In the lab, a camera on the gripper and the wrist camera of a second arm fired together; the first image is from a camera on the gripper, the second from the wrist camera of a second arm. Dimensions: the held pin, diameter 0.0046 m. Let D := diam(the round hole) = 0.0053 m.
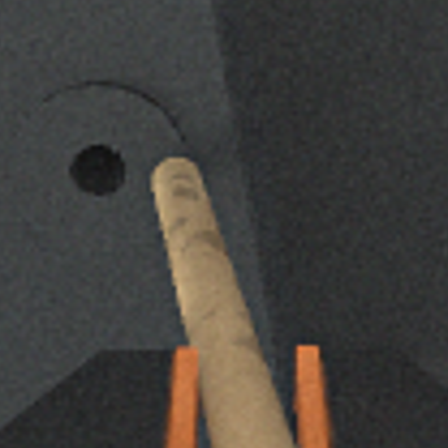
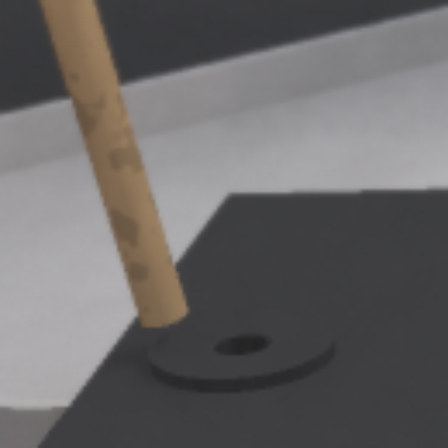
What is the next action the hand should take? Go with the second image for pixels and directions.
Swing the held pin's rear end 10 degrees right, pivoting on its leading end. Move the held pin 6.9 mm right and 3.3 mm closer to the camera. Then push it straight in.
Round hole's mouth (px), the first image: [98, 171]
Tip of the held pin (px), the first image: [176, 180]
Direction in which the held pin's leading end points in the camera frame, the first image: [-0.14, -0.10, 0.99]
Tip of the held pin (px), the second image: [164, 317]
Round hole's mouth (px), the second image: [241, 343]
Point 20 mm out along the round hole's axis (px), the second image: [220, 139]
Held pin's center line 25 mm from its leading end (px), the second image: [88, 70]
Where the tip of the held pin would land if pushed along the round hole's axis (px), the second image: [167, 340]
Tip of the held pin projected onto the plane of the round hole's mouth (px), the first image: [177, 171]
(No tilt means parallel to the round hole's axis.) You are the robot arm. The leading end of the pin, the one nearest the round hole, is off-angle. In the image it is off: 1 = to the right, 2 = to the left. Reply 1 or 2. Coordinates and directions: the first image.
2
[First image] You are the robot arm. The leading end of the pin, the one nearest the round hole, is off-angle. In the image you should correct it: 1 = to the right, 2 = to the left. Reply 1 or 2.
1
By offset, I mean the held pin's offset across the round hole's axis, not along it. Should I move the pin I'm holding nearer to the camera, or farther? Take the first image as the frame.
I should move it farther.
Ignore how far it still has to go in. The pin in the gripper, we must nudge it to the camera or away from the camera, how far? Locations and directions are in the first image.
Away from the camera, 1.8 mm.
